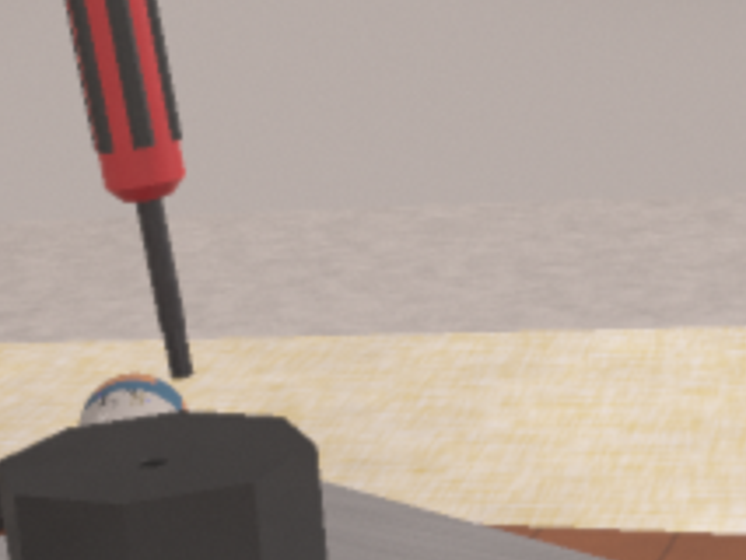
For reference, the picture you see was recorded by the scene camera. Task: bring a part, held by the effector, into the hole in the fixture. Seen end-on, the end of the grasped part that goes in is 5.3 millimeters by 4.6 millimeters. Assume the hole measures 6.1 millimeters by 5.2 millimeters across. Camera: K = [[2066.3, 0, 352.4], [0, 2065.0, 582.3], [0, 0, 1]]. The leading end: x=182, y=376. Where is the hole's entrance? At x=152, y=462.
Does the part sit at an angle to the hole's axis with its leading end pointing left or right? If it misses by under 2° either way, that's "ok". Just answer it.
Right

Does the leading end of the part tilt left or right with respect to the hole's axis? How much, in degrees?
Right, 4.4°

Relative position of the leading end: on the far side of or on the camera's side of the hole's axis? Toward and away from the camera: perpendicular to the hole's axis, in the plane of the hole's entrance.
Far side

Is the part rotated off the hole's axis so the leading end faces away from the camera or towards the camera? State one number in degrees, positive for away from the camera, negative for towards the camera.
-2.6

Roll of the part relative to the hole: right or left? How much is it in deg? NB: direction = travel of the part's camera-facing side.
Can't tell exactly from this view: somewhere between 42.0° left and 19.0° right. I'd look again from closer, or from another side.
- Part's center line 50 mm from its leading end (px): x=133, y=122
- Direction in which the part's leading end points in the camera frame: [0.16, 0.94, 0.30]
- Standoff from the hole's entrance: 11.9 mm
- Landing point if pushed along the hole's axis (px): x=188, y=434
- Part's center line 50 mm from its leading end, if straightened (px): x=154, y=121
